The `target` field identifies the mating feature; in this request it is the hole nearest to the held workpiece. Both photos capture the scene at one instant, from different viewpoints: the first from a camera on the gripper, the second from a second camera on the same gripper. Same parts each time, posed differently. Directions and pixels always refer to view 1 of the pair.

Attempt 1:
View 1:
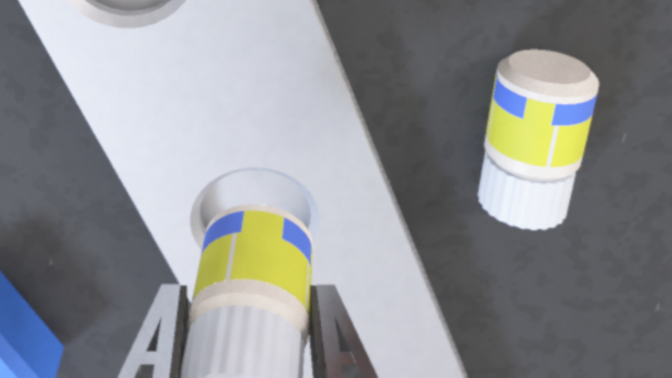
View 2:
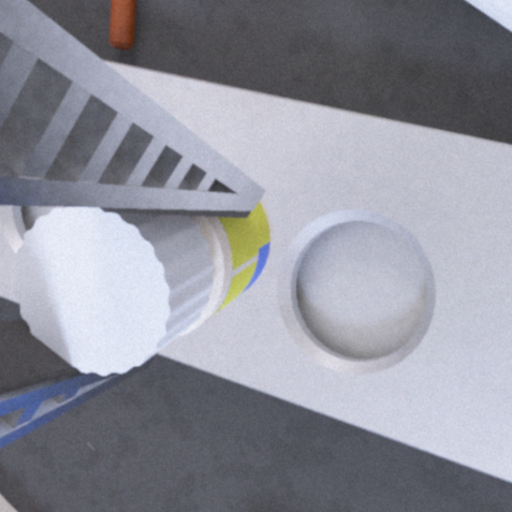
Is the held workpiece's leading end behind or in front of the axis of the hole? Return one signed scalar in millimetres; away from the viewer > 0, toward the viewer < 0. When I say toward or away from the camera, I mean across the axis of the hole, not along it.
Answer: -18.2

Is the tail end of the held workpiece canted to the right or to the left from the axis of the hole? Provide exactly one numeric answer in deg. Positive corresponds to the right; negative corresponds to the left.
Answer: -6

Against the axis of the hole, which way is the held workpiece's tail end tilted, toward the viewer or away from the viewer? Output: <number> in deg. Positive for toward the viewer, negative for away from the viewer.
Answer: -10

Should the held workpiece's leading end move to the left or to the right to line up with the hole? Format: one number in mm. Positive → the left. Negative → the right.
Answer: +1.0

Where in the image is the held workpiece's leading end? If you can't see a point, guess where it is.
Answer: [259, 234]

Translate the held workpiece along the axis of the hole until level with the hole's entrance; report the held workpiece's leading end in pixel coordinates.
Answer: [258, 156]

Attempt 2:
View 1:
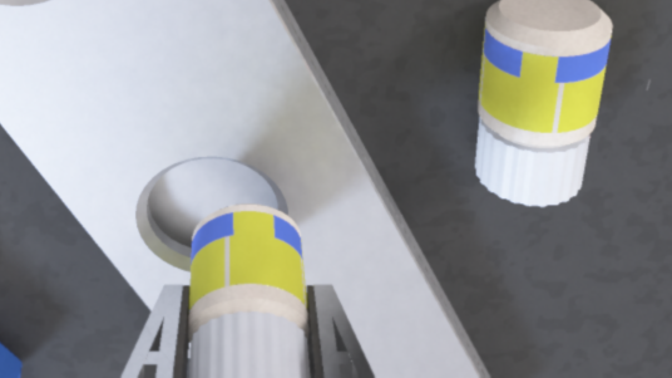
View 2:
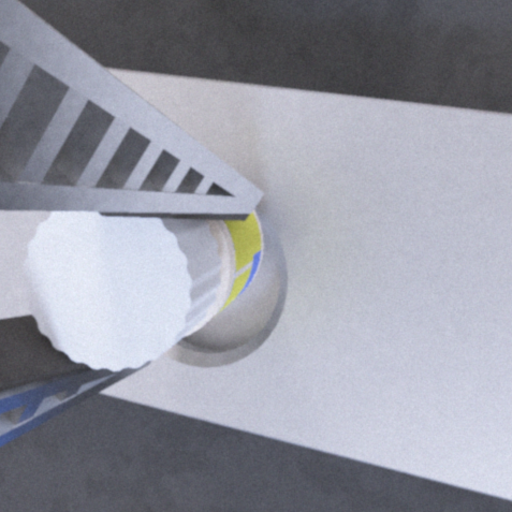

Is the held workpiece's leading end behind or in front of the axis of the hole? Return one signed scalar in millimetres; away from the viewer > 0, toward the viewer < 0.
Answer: -1.6

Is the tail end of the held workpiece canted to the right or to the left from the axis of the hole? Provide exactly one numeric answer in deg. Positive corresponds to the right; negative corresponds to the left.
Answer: +1

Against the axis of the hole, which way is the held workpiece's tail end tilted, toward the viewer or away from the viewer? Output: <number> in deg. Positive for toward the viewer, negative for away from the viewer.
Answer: -9

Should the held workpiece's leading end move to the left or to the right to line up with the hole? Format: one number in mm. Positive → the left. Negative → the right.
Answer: +6.8

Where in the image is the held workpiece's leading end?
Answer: [246, 232]

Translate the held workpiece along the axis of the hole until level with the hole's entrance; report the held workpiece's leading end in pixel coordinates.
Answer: [246, 212]

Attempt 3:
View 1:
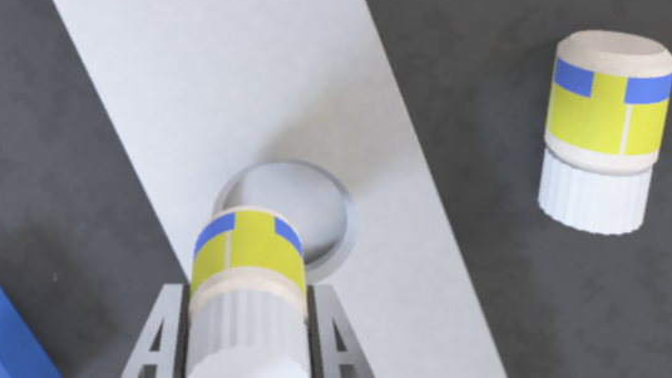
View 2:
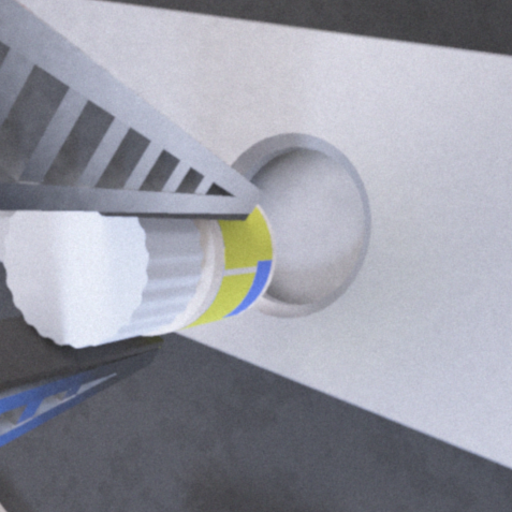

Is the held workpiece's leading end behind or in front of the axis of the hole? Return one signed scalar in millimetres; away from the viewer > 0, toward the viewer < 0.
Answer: -1.6

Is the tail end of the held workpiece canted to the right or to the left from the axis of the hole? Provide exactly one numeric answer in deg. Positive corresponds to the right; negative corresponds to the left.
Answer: +3

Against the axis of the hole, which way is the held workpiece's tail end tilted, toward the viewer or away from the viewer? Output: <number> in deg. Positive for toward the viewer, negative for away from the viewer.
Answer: -8

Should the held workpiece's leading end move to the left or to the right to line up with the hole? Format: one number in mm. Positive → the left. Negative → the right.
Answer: -7.1

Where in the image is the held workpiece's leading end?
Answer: [248, 243]

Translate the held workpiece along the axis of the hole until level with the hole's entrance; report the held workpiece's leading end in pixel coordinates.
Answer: [250, 216]

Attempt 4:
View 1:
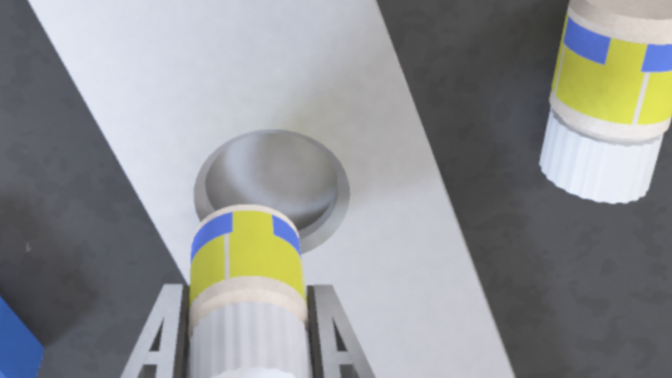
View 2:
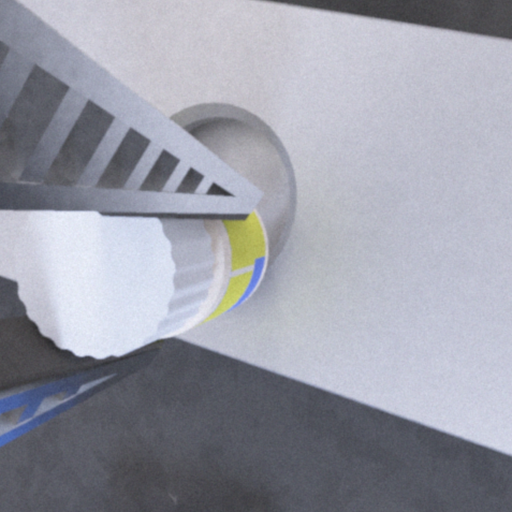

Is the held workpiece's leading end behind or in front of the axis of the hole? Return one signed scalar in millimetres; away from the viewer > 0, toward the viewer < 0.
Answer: +6.2

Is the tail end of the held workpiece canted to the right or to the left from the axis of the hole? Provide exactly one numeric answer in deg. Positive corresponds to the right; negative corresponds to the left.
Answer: +2

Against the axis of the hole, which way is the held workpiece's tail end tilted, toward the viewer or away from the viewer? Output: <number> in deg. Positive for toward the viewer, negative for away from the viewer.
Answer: -8

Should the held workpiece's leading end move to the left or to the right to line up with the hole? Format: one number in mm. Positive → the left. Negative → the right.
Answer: -5.3

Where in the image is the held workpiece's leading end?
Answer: [245, 236]

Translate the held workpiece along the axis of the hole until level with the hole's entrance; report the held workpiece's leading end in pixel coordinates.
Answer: [245, 223]
